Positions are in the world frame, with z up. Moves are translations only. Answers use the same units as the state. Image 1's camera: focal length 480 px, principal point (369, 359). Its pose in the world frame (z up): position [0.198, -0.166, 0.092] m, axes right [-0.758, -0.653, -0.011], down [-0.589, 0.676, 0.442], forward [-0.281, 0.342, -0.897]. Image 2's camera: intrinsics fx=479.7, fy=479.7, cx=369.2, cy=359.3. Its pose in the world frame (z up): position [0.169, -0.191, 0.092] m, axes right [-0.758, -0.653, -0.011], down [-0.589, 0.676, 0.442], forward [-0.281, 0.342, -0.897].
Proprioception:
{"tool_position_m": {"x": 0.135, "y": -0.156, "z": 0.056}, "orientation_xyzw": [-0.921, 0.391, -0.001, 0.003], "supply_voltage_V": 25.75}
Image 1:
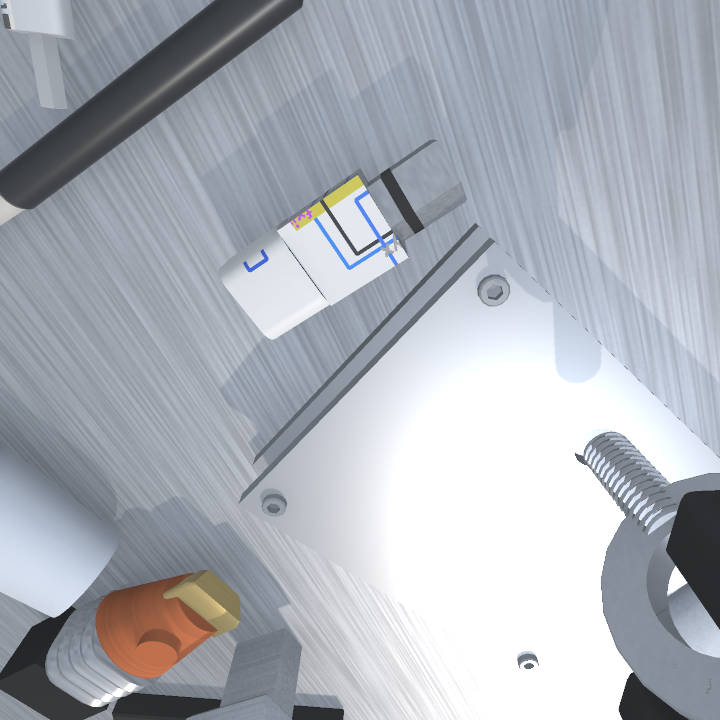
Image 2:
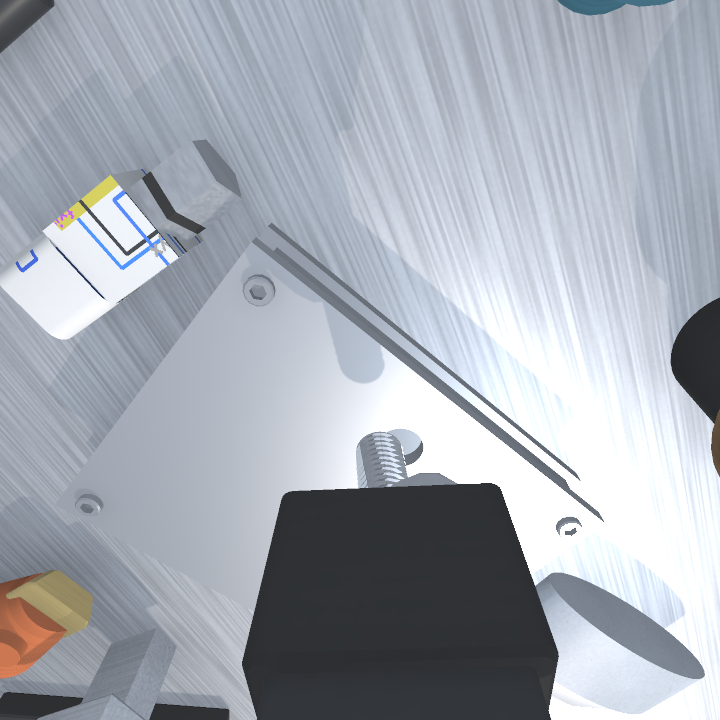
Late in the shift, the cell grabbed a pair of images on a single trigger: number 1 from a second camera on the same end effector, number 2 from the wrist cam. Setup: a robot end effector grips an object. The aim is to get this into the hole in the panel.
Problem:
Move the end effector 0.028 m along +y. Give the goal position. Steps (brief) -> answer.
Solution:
Now at {"x": 0.135, "y": -0.156, "z": 0.056}
Move by {"x": 0.000, "y": 0.028, "z": 0.000}
x: 0.135 + 0.000 = 0.135
y: -0.156 + 0.028 = -0.128
z: 0.056 + 0.000 = 0.056
Answer: {"x": 0.135, "y": -0.128, "z": 0.056}
